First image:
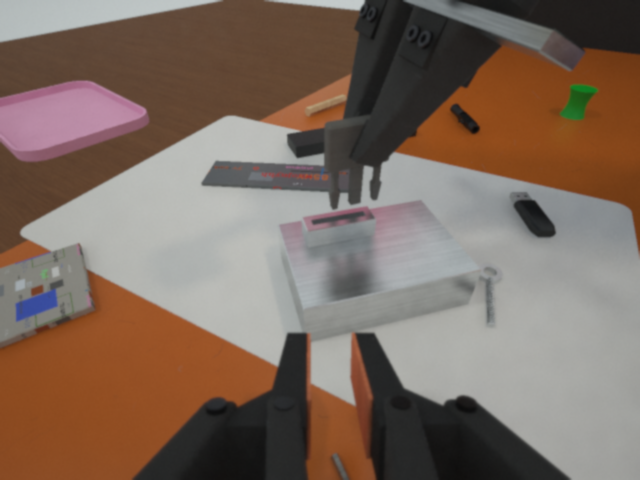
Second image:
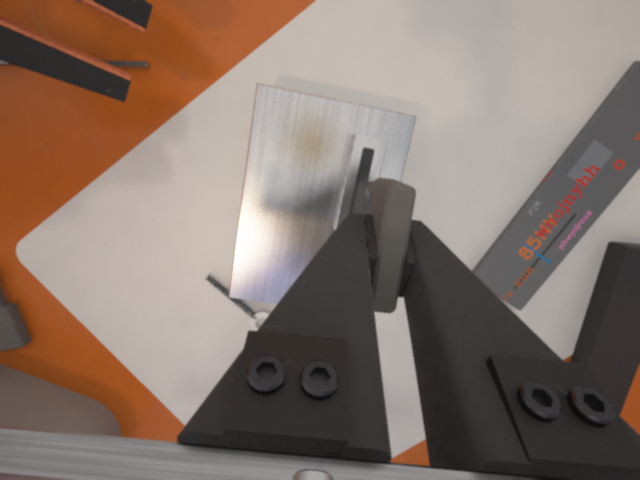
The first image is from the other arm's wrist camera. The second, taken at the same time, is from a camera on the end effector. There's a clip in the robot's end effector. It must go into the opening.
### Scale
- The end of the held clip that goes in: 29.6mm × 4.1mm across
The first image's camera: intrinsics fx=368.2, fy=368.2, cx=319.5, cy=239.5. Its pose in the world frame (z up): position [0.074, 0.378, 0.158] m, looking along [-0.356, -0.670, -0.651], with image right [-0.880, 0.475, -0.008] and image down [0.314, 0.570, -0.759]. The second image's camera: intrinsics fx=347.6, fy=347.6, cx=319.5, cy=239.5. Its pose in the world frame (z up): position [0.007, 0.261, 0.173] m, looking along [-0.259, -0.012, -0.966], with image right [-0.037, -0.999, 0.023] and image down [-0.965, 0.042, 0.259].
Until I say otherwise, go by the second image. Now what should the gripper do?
Roll the clip 5 degrees clockwise, as seen from its rear end. Shift the clip 2.7 mm left and 10.8 mm up in the image. Then guide it straight in.

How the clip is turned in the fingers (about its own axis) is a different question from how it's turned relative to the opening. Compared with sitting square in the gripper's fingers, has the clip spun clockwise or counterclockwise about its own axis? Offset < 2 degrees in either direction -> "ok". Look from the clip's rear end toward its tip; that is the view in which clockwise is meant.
ok

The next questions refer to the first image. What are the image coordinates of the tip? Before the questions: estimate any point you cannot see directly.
(354, 202)

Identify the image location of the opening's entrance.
(338, 217)

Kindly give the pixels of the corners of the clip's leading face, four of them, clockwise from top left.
(329, 205), (374, 195), (377, 199), (332, 210)

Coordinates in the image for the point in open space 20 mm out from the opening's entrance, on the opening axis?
(339, 186)

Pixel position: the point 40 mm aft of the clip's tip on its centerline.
(359, 134)

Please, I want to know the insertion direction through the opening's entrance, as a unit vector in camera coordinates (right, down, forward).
[0.01, 0.76, 0.65]

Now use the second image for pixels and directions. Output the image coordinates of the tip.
(368, 217)

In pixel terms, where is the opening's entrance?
(360, 187)

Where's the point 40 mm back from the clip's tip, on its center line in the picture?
(387, 245)

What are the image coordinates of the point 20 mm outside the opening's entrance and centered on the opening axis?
(368, 194)

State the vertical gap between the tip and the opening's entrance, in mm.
4.8 mm

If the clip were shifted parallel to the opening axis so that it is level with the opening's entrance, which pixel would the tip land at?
(366, 215)

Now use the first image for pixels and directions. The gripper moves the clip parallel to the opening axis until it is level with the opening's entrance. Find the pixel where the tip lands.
(353, 209)
